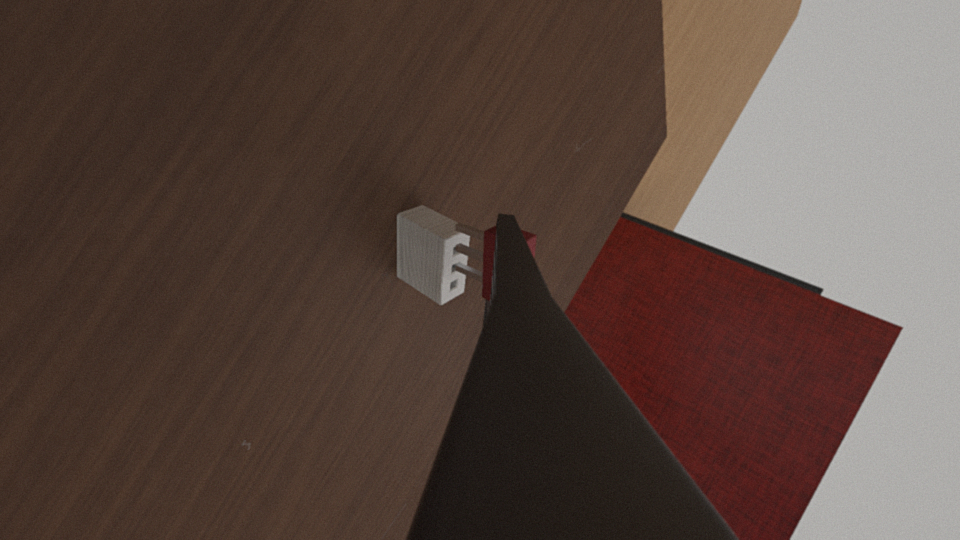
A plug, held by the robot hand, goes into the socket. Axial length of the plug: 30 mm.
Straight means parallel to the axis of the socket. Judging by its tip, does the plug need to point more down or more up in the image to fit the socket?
up

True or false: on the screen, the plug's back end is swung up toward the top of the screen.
True

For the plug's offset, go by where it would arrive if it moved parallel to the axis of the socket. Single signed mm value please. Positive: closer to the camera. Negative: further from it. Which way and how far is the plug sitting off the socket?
10.7

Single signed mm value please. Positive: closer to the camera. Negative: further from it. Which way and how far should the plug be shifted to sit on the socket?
-10.7

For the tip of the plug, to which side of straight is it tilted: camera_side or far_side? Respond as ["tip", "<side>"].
["tip", "far_side"]

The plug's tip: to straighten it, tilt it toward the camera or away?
Toward, by 4°.

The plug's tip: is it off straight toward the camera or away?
Away, by 4°.

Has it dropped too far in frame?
No
